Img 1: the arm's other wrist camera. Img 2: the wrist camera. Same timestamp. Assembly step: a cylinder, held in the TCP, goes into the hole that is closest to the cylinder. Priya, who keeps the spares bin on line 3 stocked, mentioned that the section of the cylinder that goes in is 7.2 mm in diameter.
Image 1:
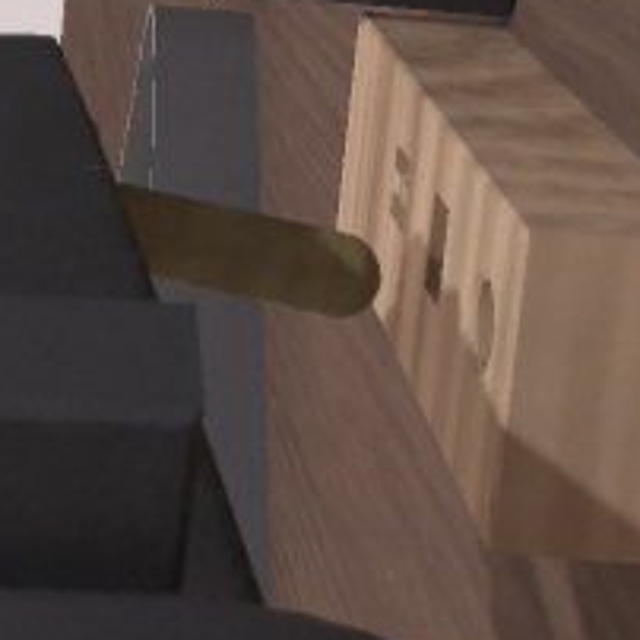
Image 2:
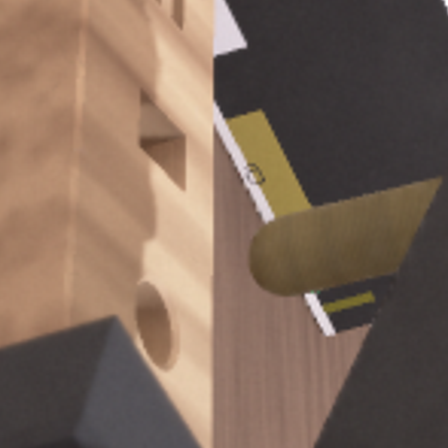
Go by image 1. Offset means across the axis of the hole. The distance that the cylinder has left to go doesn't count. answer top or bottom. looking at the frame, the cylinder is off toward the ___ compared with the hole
top
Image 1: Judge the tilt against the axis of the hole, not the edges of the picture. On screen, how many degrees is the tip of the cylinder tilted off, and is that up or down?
7.7°, down
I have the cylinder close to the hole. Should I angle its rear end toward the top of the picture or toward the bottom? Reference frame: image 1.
Bottom
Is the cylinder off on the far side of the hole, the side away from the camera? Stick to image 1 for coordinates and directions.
Yes
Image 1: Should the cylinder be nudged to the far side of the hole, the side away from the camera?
No
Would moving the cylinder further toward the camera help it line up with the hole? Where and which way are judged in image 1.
Yes
